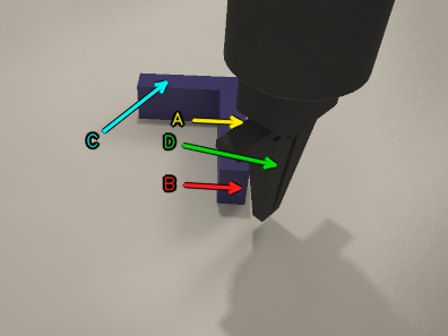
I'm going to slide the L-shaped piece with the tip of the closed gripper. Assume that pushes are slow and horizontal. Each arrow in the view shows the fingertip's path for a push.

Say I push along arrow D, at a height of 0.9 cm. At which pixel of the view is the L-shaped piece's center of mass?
(210, 119)

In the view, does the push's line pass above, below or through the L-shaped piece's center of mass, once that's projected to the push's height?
Below it

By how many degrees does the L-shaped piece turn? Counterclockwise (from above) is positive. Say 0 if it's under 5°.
37
